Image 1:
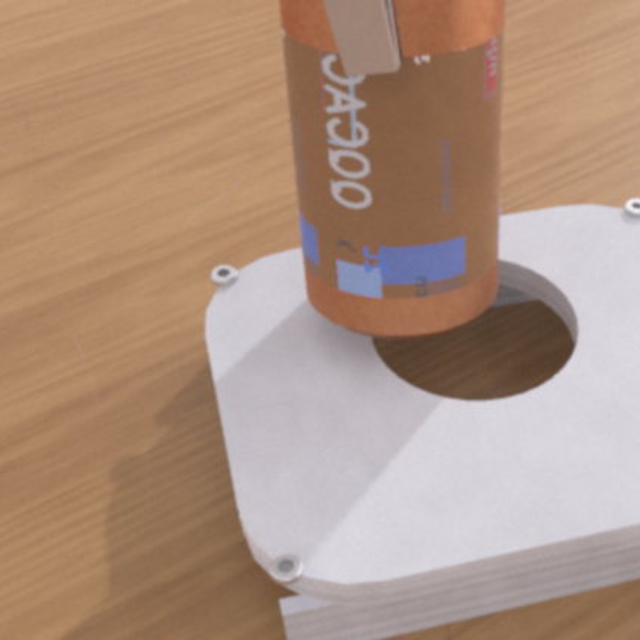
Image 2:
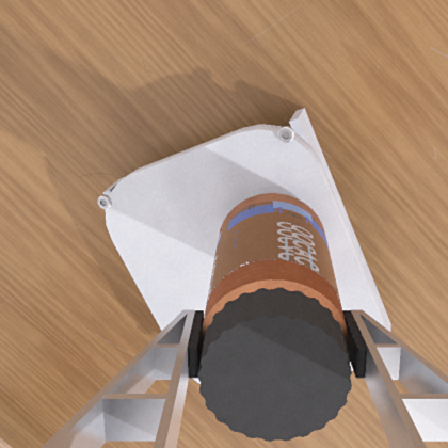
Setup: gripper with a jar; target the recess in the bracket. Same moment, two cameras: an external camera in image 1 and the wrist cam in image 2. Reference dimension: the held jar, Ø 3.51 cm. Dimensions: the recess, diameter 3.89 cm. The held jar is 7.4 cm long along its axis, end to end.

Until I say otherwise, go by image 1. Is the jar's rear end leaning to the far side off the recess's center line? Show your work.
If it were straight, the jar would be seen about 48° from end-on
It's seen about 60° from end-on
Its rear end leans 60 - 48 = 12° to the far side, so its leading end points to the near side
Answer: yes
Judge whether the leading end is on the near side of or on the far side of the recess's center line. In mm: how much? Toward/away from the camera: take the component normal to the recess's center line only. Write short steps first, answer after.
Image 1: leading end at (402, 294), recess at (474, 324)
Image 2: leading end at (271, 241), recess at (269, 271)
Let g be the gap along the axis, d the offset away from image 1's camera, and s the offset to the right in image 1
s ≈ -13.3 mm
In image 1 it looks 5.1 mm out along the axis: 0.73 g + 0.68 d + 0.03 s = 5.1
In image 2 it looks -9.3 mm out along the axis: 0.52 g - 0.4 d + 0.75 s = -9.3
Solving: g = 4.1 mm, d = 3.7 mm
Answer: 3.7 mm to the far side
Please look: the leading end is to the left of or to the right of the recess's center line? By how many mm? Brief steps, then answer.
Leading end at (402, 294), recess at (474, 324)
Gap along the axis ≈ 4.2 mm
Pushed straight in, it lands at (403, 311)
Its miss has a component of 71.3 px left
Scale that way ≈ 5.35 px/mm
Offset = 71.3 / 5.35 = 13.3 mm
Answer: 13.3 mm left
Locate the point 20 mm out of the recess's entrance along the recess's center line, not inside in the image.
(477, 239)
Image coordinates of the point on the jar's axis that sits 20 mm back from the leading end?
(399, 193)
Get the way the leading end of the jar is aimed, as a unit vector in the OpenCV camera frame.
[-0.02, 0.79, 0.61]
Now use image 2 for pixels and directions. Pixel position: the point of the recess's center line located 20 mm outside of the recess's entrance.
(257, 301)
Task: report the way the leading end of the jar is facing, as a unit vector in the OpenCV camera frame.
[0.03, -0.40, 0.91]
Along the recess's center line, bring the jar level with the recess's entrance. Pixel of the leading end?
(274, 235)
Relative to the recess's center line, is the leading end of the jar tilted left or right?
left
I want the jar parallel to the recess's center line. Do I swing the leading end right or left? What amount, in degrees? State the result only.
10° right
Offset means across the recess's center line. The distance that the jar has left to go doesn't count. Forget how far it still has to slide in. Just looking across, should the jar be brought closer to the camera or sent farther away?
farther away
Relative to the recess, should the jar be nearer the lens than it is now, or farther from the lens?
Farther
